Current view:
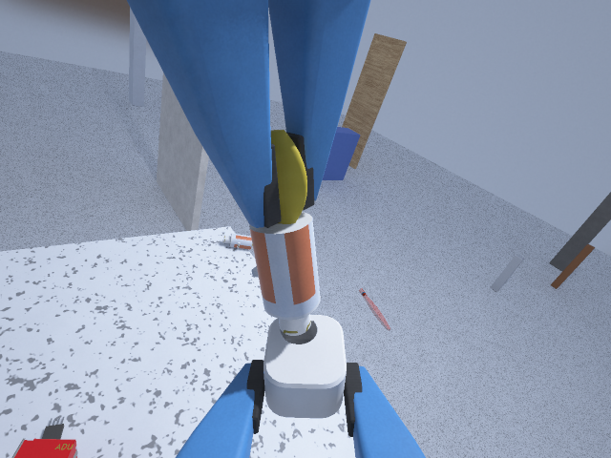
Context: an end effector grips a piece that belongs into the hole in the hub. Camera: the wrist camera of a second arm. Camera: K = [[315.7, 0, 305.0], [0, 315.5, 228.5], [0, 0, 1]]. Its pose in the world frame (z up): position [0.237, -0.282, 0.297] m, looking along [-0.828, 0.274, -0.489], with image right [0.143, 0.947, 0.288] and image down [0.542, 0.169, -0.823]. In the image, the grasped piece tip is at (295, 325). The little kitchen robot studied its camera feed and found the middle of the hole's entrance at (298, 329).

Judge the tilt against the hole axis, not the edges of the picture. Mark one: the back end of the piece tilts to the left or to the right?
left
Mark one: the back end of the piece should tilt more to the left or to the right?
right
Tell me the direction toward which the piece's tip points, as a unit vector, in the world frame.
[0.20, 0.35, -0.91]
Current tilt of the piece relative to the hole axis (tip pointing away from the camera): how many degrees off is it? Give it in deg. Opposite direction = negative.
-9
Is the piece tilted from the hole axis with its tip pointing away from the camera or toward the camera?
Toward
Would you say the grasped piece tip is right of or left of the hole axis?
Left
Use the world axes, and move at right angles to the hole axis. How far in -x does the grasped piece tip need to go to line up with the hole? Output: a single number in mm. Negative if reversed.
-1
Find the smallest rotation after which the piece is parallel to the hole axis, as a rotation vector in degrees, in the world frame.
[-5, 9, 2]
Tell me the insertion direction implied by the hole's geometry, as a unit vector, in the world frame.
[0.03, 0.27, -0.96]
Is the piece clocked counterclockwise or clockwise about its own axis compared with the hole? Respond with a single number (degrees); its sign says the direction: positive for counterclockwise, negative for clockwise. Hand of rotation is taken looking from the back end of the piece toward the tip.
-28
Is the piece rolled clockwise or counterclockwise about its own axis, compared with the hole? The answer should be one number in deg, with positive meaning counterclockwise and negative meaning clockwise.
-28
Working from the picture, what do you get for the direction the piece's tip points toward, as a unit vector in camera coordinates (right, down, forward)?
[0.10, 0.92, 0.38]
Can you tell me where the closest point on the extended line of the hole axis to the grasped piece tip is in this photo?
(298, 326)
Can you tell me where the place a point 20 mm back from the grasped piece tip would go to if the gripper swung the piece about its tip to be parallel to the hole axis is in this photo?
(295, 285)
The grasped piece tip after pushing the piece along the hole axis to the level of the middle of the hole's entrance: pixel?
(295, 327)
